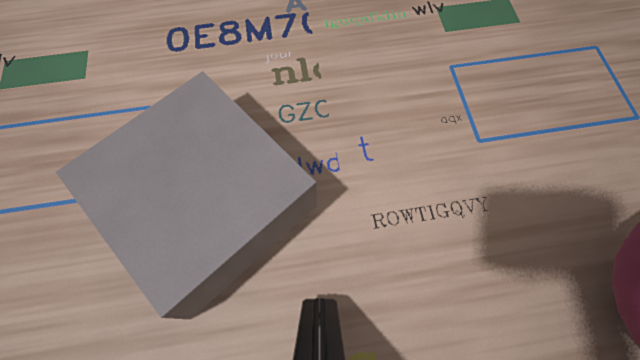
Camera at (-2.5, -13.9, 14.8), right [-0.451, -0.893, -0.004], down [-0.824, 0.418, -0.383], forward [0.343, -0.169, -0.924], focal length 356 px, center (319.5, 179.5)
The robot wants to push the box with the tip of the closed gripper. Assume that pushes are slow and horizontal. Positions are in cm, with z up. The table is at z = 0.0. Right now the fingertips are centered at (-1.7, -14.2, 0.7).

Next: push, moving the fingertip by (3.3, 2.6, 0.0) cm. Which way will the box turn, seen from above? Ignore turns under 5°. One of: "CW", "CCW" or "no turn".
CW
